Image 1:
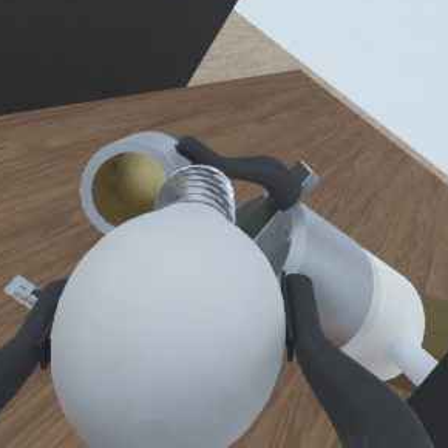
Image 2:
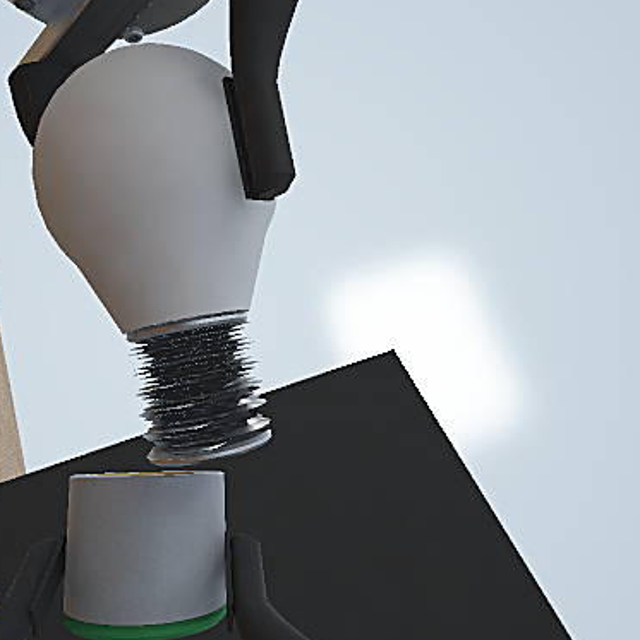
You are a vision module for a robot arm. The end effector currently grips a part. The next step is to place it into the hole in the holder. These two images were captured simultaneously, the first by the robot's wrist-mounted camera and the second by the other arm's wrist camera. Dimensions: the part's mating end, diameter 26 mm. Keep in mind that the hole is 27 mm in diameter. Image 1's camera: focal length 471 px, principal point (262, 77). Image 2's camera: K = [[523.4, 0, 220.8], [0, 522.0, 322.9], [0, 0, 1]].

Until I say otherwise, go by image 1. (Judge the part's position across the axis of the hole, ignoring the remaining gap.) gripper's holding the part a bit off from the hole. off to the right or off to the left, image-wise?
to the right
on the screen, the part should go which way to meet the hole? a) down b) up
b
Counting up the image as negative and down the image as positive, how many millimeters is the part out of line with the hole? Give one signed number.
+1.1 mm
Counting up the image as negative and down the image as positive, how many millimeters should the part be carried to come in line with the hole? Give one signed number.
-1.1 mm
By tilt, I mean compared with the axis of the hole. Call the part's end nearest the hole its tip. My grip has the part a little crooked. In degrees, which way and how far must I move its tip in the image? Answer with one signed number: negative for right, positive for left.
-2°
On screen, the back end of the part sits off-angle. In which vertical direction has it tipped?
Down
